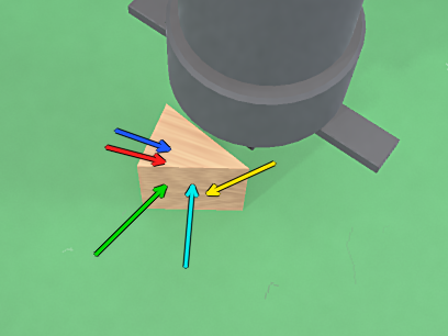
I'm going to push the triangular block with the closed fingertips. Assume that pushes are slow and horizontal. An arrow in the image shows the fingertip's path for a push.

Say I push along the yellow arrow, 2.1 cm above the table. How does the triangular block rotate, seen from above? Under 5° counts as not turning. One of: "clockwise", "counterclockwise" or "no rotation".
clockwise
